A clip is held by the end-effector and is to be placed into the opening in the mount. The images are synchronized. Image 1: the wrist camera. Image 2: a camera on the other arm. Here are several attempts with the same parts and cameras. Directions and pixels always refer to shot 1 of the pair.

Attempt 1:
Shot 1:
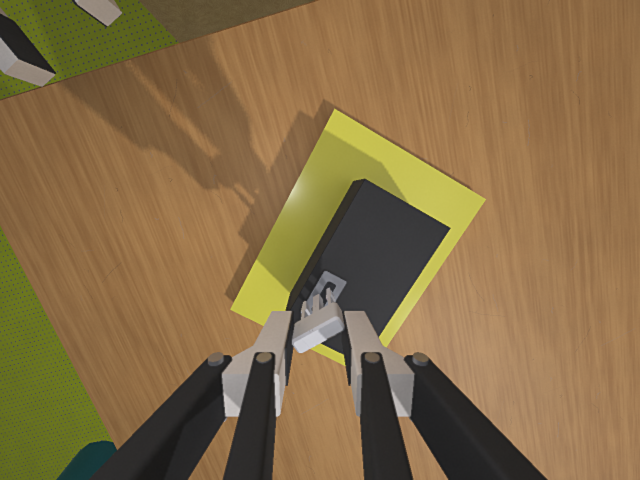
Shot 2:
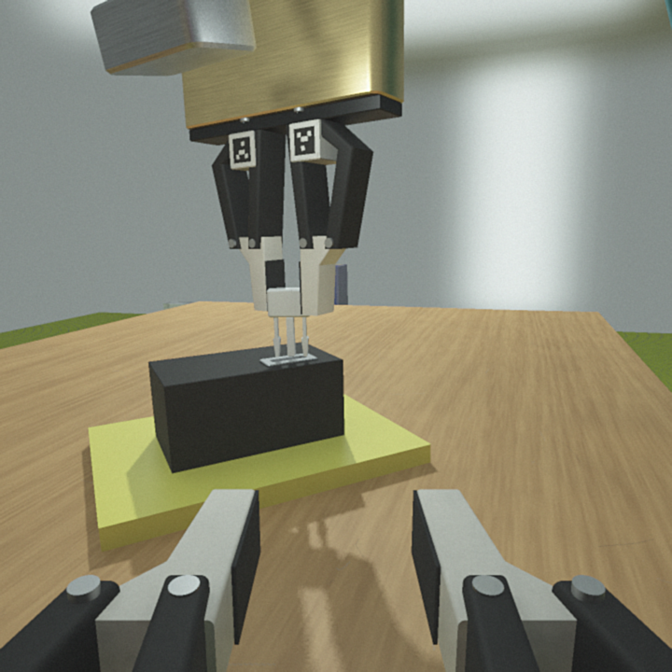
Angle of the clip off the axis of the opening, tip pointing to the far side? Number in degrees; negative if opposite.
0

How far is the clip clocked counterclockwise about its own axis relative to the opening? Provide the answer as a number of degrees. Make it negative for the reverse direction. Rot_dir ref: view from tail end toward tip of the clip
-30

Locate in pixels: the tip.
(318, 298)

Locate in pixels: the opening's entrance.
(323, 297)

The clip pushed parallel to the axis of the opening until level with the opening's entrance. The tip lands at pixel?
(318, 296)

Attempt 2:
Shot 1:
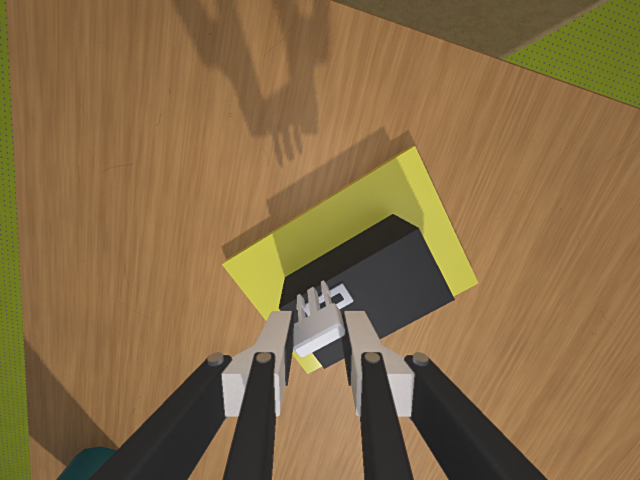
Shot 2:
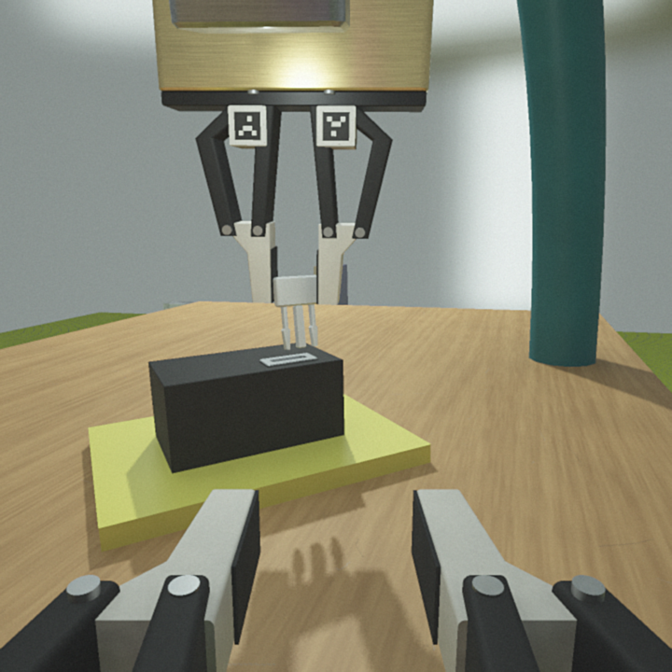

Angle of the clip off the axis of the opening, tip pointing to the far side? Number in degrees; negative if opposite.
-7

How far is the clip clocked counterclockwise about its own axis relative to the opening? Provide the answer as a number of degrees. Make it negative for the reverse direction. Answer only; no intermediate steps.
0

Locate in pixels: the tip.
(312, 290)

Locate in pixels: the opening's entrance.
(327, 304)

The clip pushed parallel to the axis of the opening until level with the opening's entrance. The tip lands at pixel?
(312, 282)

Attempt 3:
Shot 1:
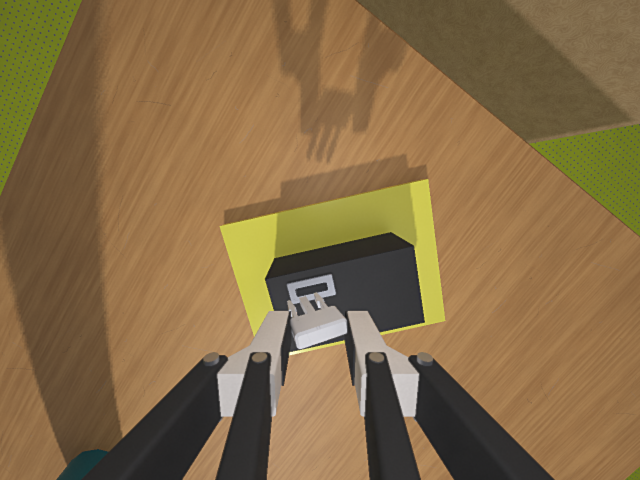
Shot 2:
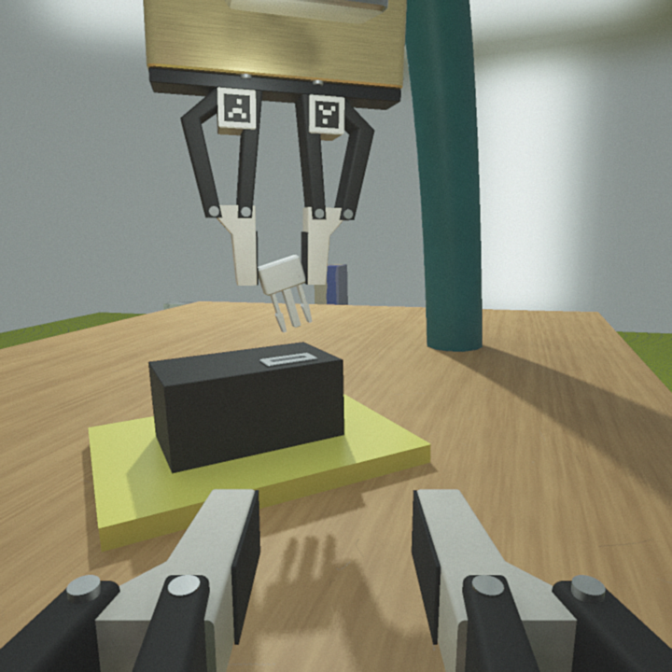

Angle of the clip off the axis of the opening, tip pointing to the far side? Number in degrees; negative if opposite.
+3

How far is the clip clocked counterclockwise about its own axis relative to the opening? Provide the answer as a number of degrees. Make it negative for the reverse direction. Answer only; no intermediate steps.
-3

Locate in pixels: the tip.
(302, 300)

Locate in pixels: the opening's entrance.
(311, 289)

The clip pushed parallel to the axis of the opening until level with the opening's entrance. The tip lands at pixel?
(303, 287)
